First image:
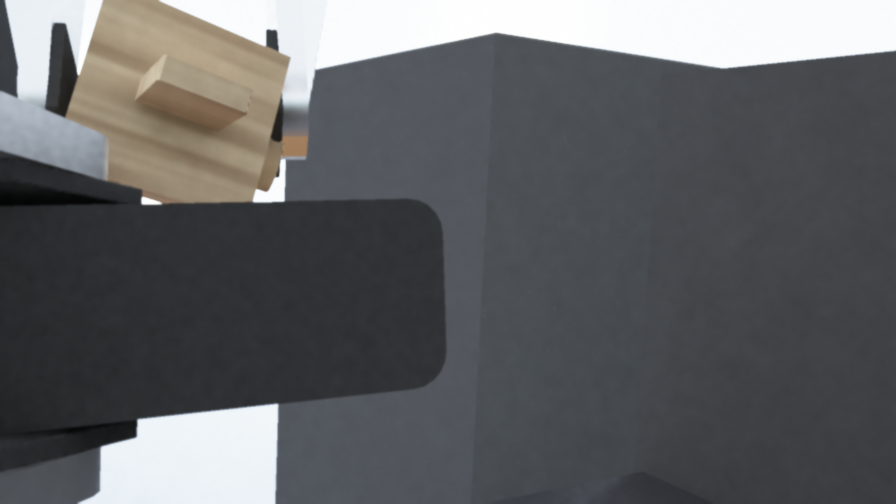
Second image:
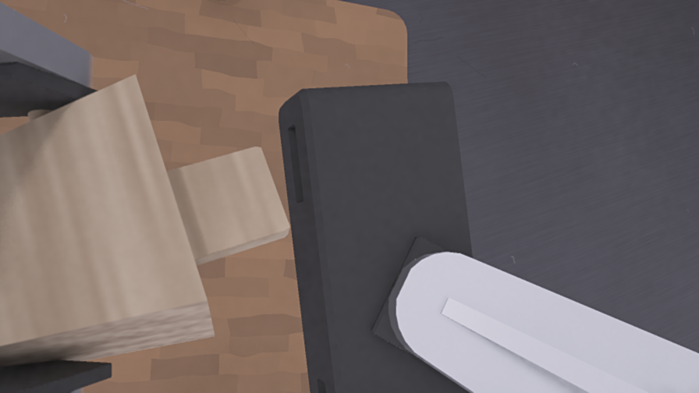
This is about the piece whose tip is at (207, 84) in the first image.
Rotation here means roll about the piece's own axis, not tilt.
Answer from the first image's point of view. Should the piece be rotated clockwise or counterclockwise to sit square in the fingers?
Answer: Counterclockwise
